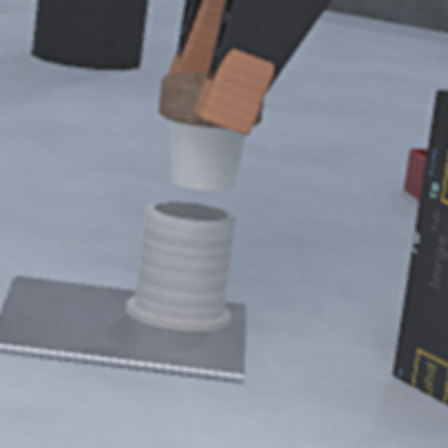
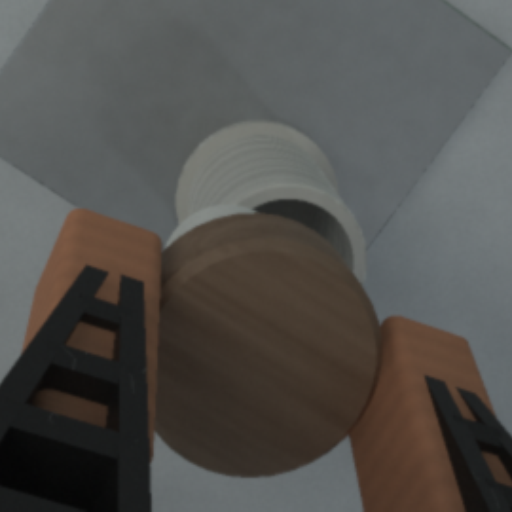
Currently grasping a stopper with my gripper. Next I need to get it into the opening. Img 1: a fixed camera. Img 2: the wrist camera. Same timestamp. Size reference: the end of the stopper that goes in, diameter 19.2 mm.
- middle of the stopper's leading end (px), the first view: x=203, y=183
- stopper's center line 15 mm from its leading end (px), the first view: x=208, y=126
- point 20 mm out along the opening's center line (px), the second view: x=313, y=328
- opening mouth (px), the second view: x=285, y=265
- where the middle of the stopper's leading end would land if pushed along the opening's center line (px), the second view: x=216, y=238
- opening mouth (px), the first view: x=191, y=211
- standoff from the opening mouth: 10.1 mm
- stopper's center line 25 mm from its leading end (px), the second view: x=258, y=355
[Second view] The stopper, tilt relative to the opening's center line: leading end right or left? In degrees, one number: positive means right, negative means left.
-2
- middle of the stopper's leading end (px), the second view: x=224, y=266
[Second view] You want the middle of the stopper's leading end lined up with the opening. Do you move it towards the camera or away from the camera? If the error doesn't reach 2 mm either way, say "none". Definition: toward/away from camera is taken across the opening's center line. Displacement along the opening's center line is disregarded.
away
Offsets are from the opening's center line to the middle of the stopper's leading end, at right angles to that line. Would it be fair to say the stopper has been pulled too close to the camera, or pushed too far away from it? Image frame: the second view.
pulled
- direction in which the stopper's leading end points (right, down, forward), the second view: [-0.11, -0.12, 0.99]
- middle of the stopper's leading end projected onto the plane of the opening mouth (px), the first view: x=198, y=221
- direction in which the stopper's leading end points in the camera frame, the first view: [-0.09, 0.96, 0.28]
